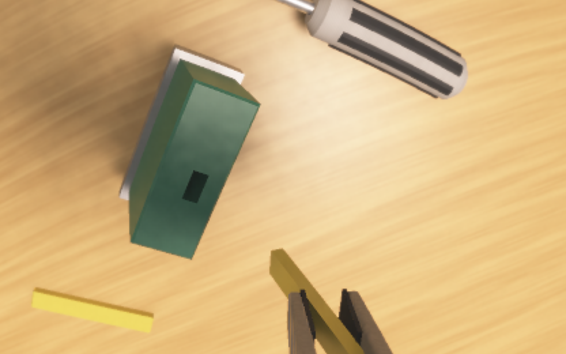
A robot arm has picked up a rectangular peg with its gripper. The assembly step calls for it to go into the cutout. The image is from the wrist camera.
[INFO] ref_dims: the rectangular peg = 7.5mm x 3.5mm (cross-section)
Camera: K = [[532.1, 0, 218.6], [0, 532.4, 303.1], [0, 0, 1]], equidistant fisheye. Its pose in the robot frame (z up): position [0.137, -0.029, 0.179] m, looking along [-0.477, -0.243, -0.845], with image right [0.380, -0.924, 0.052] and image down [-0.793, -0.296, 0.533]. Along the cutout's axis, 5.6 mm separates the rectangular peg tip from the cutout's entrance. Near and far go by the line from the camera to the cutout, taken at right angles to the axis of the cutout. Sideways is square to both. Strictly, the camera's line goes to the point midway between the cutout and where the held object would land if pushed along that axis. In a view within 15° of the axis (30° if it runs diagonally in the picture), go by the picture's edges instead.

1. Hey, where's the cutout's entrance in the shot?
(195, 187)
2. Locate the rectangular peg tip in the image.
(275, 259)
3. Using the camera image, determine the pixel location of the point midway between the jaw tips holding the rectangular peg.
(321, 304)
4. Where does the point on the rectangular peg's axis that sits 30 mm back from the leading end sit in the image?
(328, 330)
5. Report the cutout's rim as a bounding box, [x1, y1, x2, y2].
[181, 170, 209, 203]
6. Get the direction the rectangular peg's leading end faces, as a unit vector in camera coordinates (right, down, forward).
[-0.34, -0.60, 0.73]
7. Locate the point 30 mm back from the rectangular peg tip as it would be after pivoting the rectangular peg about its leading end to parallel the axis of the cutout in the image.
(307, 326)
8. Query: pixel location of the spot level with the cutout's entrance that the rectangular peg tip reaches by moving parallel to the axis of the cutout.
(270, 249)
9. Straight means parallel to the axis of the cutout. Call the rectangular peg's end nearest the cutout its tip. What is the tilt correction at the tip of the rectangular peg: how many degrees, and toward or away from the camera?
8° away from the camera
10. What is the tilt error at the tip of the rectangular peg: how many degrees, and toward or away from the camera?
8° toward the camera
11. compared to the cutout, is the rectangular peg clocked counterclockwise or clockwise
counterclockwise
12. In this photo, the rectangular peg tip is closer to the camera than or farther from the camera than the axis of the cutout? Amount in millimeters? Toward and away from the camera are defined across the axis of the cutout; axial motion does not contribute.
farther, 26.4 mm
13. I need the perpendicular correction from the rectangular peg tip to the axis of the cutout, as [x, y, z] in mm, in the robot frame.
[10.7, 26.6, 3.2]
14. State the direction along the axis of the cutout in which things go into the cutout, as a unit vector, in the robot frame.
[0.00, 0.12, -0.99]
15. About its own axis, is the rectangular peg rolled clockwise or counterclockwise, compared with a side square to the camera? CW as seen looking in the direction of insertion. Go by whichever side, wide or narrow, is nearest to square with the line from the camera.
clockwise
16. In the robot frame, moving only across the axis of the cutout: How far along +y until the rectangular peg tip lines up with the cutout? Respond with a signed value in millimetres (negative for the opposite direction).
26.6
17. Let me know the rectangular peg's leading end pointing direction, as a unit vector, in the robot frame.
[0.00, 0.31, -0.95]
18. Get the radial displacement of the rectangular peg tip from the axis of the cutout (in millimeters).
28.9 mm
